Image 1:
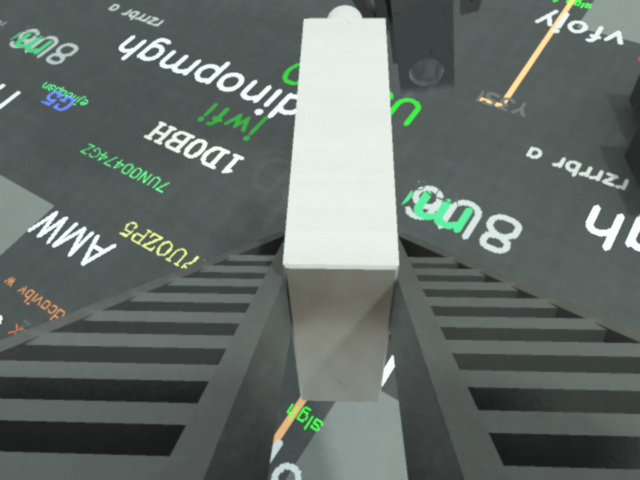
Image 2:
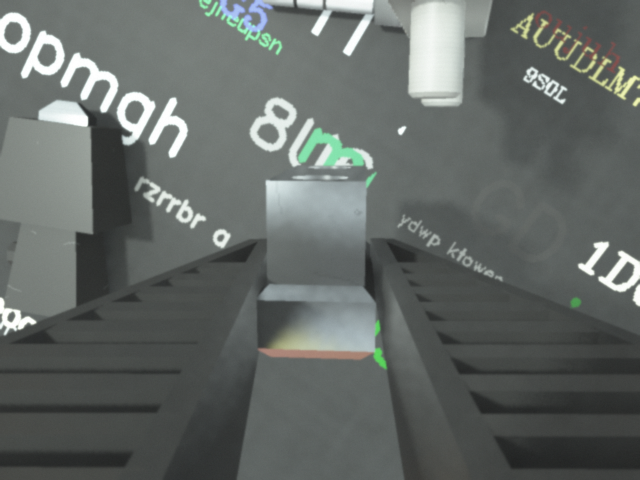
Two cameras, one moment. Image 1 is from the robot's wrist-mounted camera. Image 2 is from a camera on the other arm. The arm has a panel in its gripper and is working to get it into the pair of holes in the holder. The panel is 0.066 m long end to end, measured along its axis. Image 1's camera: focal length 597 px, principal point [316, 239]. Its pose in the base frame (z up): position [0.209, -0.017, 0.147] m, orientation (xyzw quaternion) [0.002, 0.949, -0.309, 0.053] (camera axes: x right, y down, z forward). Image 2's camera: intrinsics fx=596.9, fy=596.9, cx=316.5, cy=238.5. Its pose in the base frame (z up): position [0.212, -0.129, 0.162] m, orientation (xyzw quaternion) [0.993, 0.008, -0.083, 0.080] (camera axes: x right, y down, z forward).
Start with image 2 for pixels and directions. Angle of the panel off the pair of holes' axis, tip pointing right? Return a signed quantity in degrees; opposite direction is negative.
0
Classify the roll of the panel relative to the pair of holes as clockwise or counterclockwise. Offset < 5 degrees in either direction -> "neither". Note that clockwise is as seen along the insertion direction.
clockwise
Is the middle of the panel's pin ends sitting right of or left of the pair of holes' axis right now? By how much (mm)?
17.8 mm right
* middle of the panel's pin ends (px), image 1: [344, 72]
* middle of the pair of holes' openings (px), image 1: [423, 25]
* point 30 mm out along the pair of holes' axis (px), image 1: [434, 117]
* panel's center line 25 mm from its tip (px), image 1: [343, 154]
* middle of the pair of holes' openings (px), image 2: [324, 171]
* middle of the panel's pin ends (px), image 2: [438, 102]
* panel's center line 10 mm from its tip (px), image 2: [441, 36]
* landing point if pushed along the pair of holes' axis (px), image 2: [435, 172]
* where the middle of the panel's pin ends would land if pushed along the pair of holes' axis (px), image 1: [344, 41]
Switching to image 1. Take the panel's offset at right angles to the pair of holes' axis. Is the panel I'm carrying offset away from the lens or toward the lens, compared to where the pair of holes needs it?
It's offset away from the lens.
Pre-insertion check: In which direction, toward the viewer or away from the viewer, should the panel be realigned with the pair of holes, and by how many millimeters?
Toward the viewer, 2.1 mm
